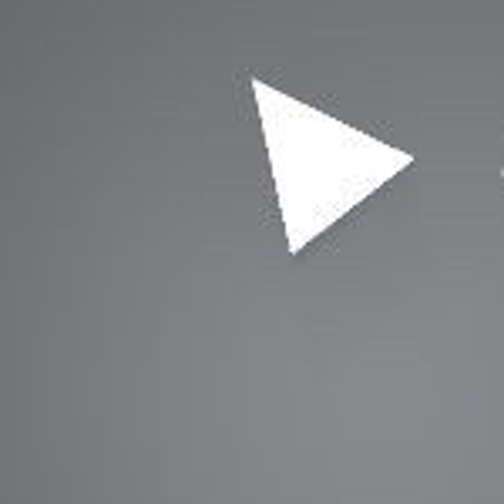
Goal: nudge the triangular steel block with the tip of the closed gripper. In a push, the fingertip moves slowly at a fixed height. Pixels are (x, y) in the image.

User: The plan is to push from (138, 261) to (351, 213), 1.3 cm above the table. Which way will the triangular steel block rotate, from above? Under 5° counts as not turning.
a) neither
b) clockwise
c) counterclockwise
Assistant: c
